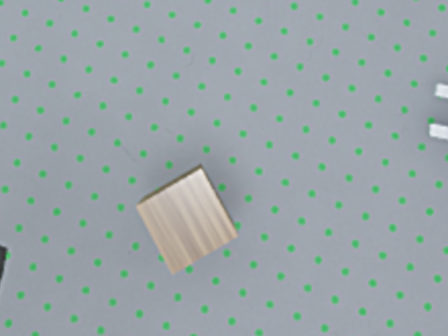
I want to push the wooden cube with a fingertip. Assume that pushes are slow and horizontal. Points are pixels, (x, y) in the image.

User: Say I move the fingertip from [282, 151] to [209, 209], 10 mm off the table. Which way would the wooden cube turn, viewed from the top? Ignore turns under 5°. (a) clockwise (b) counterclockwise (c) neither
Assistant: a
